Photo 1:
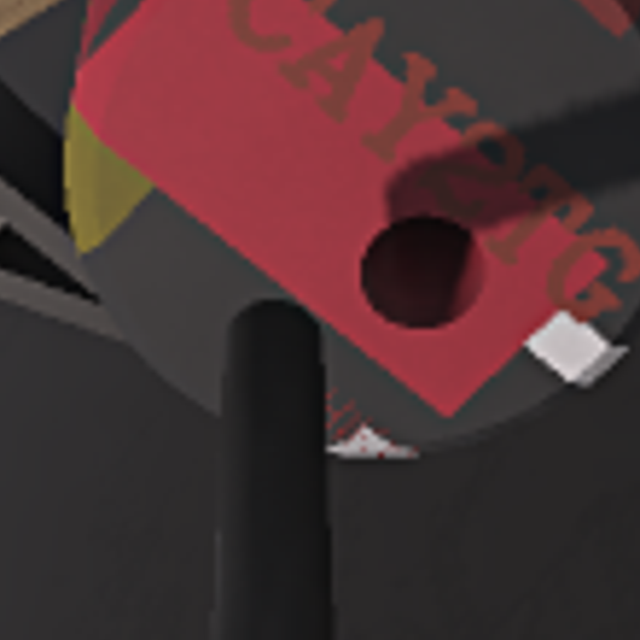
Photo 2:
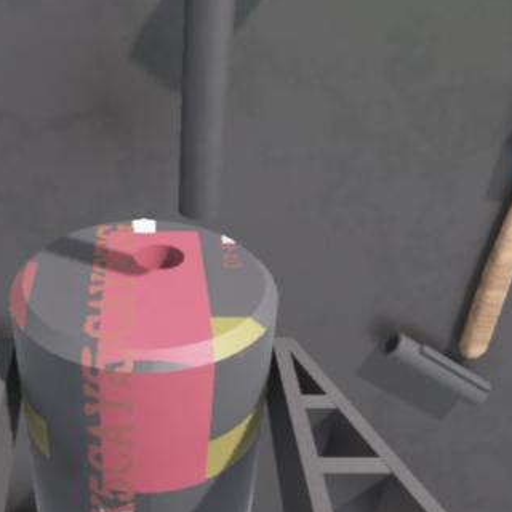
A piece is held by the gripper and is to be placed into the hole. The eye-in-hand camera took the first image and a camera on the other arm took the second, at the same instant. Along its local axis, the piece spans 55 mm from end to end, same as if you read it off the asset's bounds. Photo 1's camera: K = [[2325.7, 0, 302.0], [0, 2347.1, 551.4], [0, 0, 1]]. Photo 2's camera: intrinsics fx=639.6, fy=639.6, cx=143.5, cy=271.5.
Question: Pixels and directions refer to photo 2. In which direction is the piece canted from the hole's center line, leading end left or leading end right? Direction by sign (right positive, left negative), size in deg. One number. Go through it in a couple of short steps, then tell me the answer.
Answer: Leading end at [199, 210]
20 mm back along its center line: [206, 66]
If it were straight, that would be at [206, 66]
The difference has a component of 0.0 px left
At about 8.02 px/mm, that's 0.0 / 8.02 = 0.0 mm
Its back end leans asin(0.0 / 20) = 0° that way
Answer: 0
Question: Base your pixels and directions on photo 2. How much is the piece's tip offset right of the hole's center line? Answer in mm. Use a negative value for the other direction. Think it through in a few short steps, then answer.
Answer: Leading end at [199, 210], hole at [159, 256]
Gap along the axis ≈ 12.3 mm
Pushed straight in, it lands at [195, 284]
Its miss has a component of 36.7 px right
Scale that way ≈ 6.37 px/mm
Offset = 36.7 / 6.37 = 5.8 mm
Answer: 5.8
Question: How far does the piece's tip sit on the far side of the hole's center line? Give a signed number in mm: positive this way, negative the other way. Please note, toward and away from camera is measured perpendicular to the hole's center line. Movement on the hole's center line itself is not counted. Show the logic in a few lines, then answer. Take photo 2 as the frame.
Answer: Photo 2: leading end at [199, 210], hole at [159, 256]
Photo 1: leading end at [273, 344], hole at [422, 273]
Let g be the gap along the axis, d the offset away from photo 2's camera, and s the offset to the right in photo 2
s ≈ 5.8 mm
In photo 2 it looks 6.6 mm out along the axis: 0.87 g + 0.5 d - 0.02 s = 6.6
In photo 1 it looks -9.4 mm across the axis (right is positive): 0.6 d - 0.8 s = -9.4
Solving: g = 12.3 mm, d = -7.9 mm
Answer: -7.9
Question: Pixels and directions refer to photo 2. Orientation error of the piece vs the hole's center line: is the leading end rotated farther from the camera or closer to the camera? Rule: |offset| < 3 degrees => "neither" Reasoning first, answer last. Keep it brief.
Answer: If it were straight, the piece would be seen about 64° from end-on
It's seen about 64° from end-on
Its back end leans 64 - 64 = 0°
Answer: neither
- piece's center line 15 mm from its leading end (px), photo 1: [273, 476]
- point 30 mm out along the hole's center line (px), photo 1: [452, 527]
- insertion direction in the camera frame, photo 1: [-0.01, -0.56, 0.83]
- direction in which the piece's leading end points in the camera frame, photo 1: [-0.01, -0.56, 0.83]
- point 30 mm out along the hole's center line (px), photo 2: [162, 68]
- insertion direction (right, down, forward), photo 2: [0.00, 0.85, 0.52]
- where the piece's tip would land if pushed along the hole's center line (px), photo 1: [273, 251]
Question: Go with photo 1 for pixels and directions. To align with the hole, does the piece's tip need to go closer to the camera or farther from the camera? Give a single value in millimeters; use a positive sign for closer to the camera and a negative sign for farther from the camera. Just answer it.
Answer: -2.2
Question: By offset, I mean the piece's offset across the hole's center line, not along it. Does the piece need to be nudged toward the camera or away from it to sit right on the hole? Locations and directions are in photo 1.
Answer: Away from it
